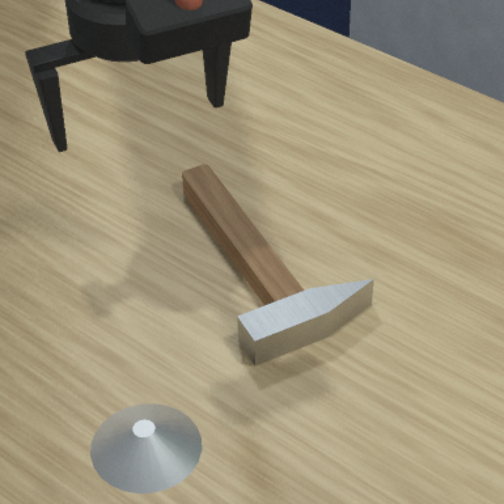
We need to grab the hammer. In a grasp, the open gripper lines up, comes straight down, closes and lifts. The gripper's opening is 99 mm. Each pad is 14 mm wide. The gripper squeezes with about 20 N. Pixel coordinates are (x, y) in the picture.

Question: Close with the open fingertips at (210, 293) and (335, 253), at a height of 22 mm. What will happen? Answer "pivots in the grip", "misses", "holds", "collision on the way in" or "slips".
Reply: misses
